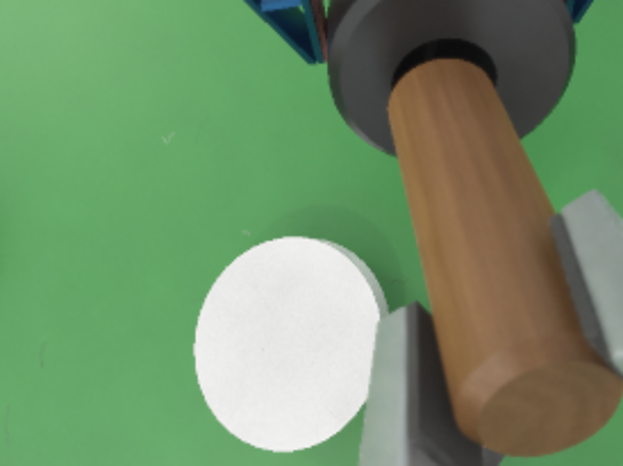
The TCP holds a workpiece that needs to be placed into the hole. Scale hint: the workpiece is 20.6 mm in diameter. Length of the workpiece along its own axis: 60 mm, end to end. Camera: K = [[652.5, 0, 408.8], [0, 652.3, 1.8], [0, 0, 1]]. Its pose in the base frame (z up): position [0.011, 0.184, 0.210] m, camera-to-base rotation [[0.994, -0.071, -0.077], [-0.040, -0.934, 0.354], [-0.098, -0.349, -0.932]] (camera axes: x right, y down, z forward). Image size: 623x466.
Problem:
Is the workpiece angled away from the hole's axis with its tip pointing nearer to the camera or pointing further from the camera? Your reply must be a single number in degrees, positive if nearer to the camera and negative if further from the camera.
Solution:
-1
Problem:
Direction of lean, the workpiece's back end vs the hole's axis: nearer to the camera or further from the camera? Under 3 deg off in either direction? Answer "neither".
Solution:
neither
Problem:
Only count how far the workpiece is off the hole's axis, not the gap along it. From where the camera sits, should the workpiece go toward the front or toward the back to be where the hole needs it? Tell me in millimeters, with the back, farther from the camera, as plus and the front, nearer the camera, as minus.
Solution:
-1 mm
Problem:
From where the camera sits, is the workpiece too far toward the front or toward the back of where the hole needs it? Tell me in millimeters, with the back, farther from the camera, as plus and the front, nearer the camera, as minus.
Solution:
+1 mm
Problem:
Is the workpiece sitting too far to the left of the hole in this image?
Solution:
Yes
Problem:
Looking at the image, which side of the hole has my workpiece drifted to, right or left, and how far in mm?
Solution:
Left, 2 mm
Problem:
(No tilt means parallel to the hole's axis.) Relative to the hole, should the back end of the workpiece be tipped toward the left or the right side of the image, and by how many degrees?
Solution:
Toward the left side, 3 degrees
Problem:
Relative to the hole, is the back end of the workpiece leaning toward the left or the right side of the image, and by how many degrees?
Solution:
Toward the right side, 3 degrees
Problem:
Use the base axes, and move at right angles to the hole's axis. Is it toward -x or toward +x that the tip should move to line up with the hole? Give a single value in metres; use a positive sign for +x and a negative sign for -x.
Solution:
0.002
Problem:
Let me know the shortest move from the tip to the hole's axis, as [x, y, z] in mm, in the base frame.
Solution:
[1.5, 0.9, 0.7]
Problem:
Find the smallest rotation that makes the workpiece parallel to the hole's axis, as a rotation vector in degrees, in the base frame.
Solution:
[2, -2, -2]
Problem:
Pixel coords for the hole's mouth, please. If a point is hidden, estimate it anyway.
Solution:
(444, 84)
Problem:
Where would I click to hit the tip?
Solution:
(439, 99)
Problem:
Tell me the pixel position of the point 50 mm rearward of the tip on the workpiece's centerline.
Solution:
(520, 329)
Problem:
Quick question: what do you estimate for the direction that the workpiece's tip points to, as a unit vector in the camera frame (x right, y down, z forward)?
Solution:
[-0.16, -0.44, 0.88]
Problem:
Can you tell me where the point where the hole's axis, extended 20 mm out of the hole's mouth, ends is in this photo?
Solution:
(463, 153)
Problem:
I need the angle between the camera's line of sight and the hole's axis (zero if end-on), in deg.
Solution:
37 deg
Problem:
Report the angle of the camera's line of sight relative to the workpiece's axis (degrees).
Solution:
37 deg
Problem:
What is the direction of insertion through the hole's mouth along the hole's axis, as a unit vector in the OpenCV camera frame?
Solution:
[-0.12, -0.47, 0.88]
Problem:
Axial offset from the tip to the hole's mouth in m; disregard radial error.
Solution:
0.003 m
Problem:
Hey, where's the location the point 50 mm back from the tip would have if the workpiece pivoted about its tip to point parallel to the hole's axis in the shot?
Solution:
(502, 340)
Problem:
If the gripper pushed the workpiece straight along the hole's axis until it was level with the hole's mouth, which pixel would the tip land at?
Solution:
(437, 89)
